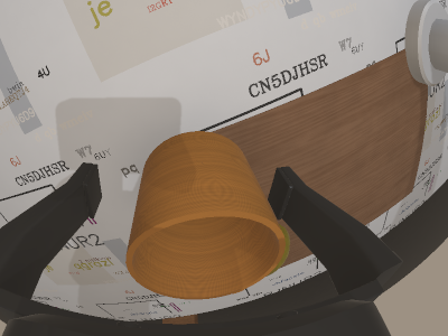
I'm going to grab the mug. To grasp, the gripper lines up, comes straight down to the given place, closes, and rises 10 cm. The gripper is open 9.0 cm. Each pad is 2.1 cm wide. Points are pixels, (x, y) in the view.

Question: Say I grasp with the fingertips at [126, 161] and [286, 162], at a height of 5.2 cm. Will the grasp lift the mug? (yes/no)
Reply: no
